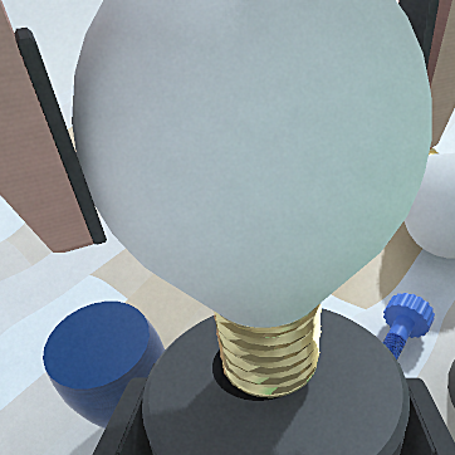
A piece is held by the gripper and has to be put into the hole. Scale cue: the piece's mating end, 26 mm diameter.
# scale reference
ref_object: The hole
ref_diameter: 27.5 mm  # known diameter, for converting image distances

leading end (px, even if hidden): (270,360)
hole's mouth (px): (260,363)
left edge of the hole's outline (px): (212,365)
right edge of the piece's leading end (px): (314,357)
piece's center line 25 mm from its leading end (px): (265,289)
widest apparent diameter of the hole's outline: 97 px
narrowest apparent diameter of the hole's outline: 69 px
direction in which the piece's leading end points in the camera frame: [0.04, 0.73, 0.68]
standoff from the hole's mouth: 5.6 mm
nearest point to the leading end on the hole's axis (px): (259,348)
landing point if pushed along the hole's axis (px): (271,374)
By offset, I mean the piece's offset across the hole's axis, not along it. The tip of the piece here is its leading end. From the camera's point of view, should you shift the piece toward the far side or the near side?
The far side
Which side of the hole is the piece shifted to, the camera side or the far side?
The camera side, 4.7 mm.
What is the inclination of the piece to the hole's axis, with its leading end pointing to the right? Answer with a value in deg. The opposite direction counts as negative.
1
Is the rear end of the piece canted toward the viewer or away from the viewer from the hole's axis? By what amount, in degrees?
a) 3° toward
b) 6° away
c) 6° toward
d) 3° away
c
